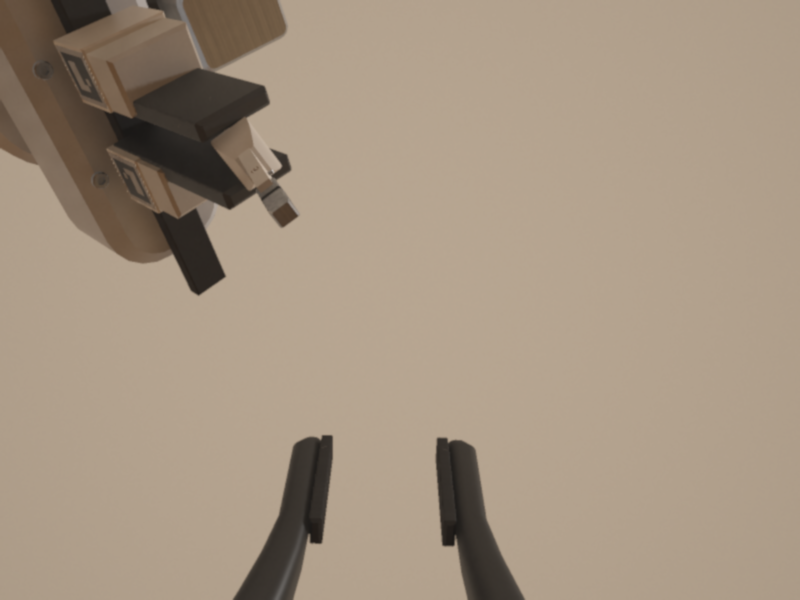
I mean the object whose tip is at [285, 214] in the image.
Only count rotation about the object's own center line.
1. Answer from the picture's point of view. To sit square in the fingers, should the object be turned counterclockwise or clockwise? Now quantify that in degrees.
clockwise, 17°
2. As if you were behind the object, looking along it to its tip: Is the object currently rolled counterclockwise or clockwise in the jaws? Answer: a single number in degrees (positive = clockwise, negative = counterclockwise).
17
